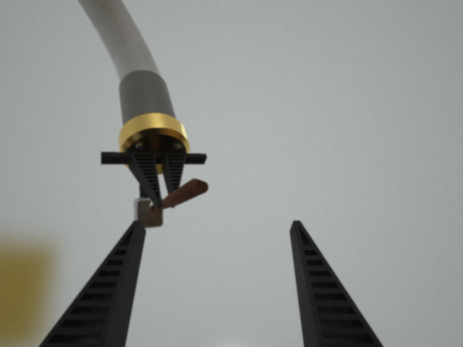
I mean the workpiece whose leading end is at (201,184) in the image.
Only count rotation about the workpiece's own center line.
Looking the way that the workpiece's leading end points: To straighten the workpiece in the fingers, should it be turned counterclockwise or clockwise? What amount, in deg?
Clockwise, 21°

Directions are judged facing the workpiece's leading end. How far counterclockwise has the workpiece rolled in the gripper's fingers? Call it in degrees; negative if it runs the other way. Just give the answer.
-21
